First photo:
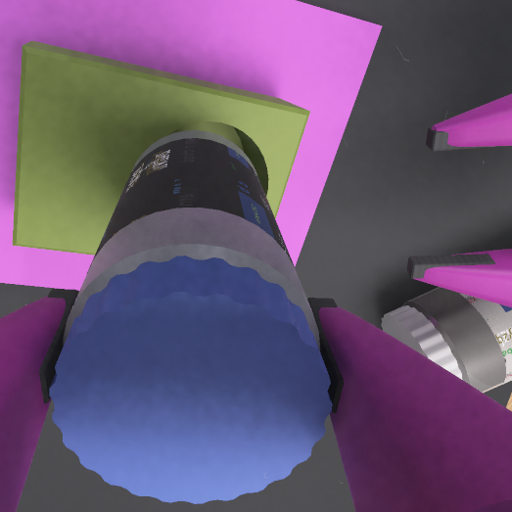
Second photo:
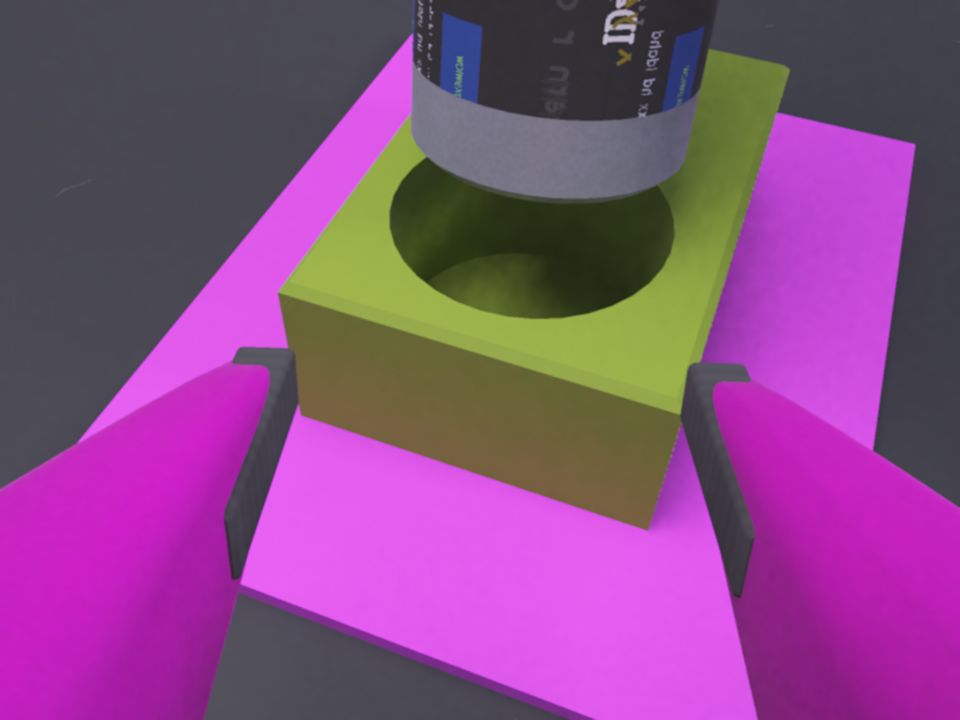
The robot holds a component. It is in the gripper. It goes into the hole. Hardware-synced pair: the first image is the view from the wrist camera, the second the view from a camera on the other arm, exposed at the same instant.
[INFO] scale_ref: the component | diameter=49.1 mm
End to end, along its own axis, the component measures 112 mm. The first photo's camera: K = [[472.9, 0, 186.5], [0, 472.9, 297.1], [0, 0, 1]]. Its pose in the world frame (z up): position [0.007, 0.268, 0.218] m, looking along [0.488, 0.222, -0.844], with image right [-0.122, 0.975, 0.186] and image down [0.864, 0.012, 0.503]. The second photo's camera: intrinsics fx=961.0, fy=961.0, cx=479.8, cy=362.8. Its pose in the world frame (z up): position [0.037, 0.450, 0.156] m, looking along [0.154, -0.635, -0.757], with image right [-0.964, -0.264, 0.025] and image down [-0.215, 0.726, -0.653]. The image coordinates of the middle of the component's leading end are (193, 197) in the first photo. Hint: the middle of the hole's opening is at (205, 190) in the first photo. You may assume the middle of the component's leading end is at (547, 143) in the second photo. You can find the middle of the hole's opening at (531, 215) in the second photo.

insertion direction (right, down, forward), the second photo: [-0.02, 0.65, 0.76]
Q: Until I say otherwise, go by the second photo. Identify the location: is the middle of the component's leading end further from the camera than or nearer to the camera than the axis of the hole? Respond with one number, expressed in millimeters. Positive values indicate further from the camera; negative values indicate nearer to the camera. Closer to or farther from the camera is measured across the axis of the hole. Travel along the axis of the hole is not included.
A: 6.9
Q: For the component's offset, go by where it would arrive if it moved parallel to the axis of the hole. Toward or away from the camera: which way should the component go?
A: Toward the camera
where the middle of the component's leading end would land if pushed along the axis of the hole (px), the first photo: (187, 188)
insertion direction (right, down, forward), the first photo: [-0.19, -0.50, 0.84]
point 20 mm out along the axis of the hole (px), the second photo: (539, 124)
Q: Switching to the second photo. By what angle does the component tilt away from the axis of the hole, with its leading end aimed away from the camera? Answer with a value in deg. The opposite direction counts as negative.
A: -12
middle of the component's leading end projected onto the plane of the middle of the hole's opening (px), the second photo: (542, 192)
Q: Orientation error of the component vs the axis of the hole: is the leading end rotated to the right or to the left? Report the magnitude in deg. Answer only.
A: left, 1°
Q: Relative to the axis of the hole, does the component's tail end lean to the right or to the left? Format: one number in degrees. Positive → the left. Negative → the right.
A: -1
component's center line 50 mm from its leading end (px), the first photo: (192, 254)
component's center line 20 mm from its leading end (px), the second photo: (560, 31)
